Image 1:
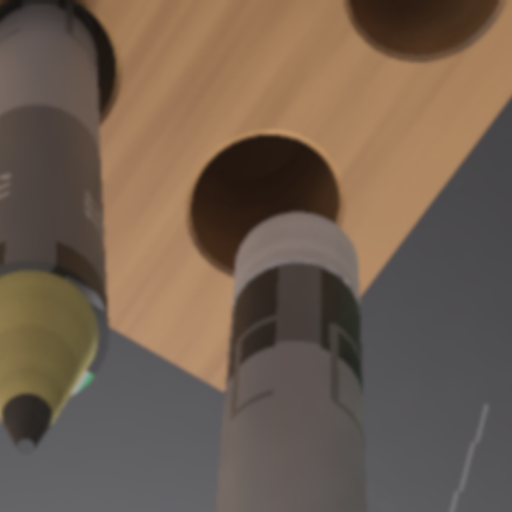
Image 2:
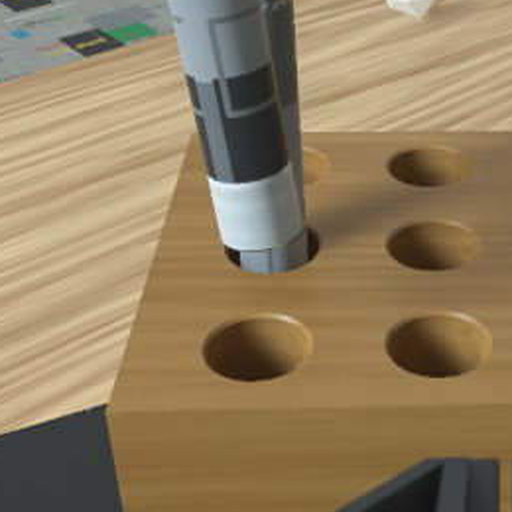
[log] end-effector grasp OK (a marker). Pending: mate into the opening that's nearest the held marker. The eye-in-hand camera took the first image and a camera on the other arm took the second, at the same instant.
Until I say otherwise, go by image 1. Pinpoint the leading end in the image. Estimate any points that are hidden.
[296, 265]
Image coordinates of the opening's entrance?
[265, 207]
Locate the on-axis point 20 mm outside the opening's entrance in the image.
[278, 262]
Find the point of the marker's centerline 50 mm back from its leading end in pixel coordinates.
[291, 475]
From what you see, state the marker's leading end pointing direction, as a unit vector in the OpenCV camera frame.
[0.14, -0.57, 0.81]
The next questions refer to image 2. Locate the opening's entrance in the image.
[257, 346]
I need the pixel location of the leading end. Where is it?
[262, 234]
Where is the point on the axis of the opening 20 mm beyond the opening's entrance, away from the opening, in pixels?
[250, 264]
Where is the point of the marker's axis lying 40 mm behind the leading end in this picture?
[222, 35]
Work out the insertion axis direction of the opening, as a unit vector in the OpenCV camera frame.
[-0.03, 0.85, 0.52]
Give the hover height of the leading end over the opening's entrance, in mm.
27 mm
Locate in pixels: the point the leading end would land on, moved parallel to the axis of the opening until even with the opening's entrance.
[271, 345]
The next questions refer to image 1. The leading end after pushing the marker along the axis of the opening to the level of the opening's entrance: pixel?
[276, 191]
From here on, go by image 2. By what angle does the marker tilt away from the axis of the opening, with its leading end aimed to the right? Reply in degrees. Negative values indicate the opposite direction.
5.9
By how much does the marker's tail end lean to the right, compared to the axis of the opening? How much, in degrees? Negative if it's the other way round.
-5.9
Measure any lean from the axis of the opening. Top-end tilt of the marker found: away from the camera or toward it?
The top end is tilted 4.1° away from the camera.
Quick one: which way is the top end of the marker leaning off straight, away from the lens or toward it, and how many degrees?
Away from the lens, 4.1°
